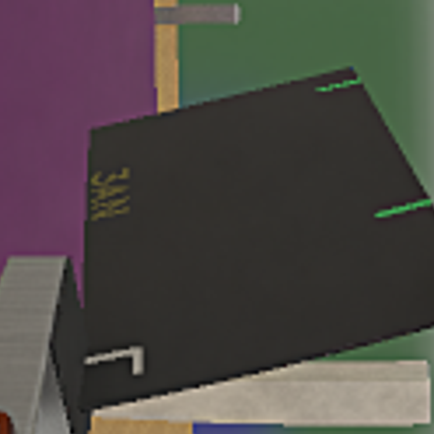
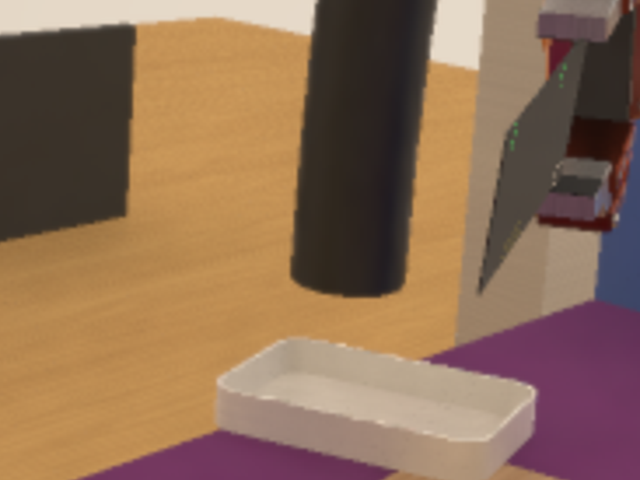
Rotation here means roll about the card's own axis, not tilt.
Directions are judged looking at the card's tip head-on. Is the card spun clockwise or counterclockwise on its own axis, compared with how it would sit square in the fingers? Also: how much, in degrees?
clockwise, 9 degrees
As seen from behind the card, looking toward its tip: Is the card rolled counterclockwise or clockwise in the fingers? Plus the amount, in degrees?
counterclockwise, 9 degrees
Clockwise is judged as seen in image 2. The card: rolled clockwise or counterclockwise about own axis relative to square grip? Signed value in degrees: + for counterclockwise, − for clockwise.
-9
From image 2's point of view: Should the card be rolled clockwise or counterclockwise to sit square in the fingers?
counterclockwise
